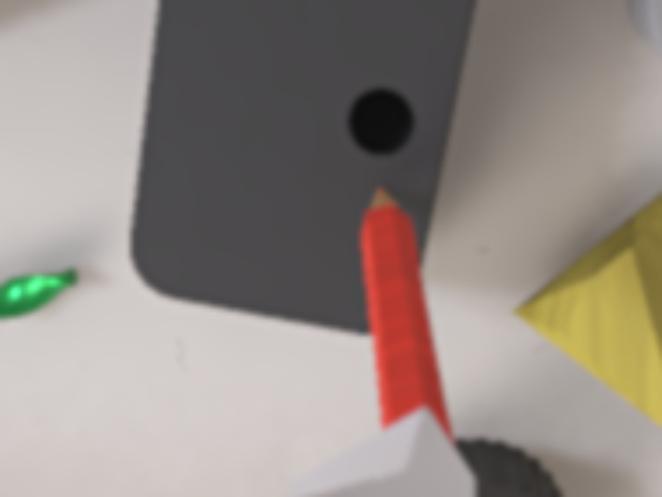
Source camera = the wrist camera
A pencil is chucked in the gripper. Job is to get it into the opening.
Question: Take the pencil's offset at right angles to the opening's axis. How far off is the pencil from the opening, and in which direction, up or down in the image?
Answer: 11.3 mm down

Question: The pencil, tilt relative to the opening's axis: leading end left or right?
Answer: left

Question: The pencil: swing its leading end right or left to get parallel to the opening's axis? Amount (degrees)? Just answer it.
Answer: right, 4°

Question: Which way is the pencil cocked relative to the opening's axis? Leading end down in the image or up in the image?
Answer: up
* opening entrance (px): (381, 122)
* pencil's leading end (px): (381, 191)
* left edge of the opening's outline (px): (347, 122)
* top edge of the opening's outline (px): (380, 87)
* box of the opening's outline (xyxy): [347, 87, 414, 156]
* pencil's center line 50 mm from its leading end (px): (399, 319)
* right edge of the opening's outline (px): (414, 122)
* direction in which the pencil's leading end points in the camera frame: [-0.09, -0.51, 0.86]

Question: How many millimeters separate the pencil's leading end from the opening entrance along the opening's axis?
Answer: Hard to tell when looking along the axis: roughly 0 to 12 mm. A side view would settle it.
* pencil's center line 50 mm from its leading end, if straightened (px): (372, 259)
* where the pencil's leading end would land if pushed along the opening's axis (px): (381, 190)
